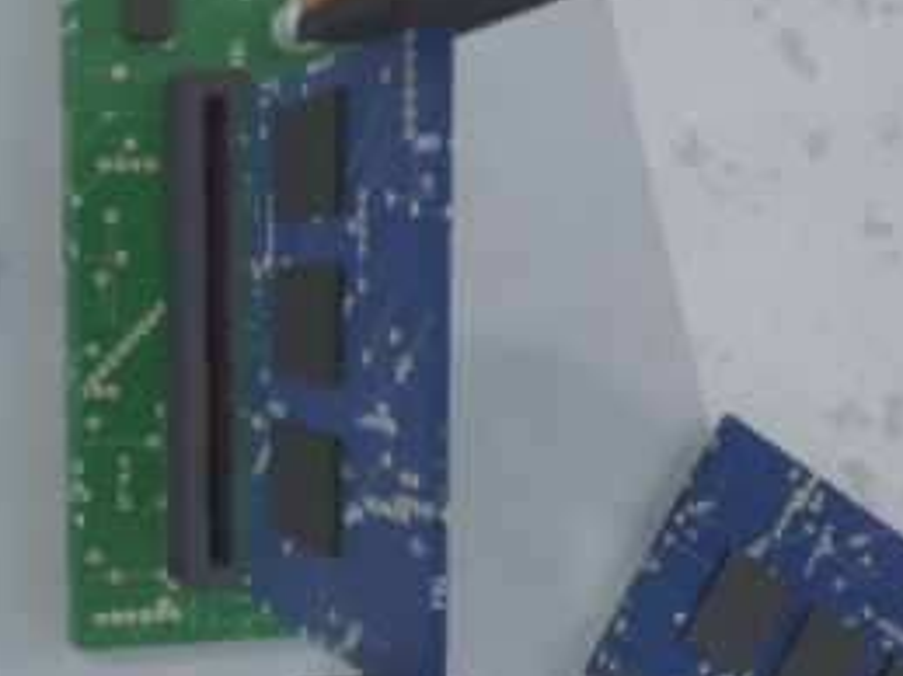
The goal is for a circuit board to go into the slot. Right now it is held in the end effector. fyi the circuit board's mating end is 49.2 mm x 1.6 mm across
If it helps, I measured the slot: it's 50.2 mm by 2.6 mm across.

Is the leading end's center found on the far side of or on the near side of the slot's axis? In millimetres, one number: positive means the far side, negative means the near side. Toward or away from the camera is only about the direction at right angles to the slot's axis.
-1.7
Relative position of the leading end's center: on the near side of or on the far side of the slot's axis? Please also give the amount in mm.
1.7 mm to the near side
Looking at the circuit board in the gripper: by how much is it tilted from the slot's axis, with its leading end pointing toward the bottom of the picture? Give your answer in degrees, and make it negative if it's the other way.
-1
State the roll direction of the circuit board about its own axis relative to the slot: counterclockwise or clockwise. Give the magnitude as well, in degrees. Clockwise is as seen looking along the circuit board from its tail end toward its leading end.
1° clockwise
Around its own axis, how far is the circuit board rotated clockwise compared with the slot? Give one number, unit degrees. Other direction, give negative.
+1
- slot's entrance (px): (219, 329)
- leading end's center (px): (247, 342)
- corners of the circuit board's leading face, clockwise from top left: (241, 94), (257, 94), (252, 588), (237, 589)
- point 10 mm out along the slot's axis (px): (254, 331)
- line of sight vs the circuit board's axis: 21°
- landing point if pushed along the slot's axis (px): (203, 339)
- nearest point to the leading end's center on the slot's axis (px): (264, 331)
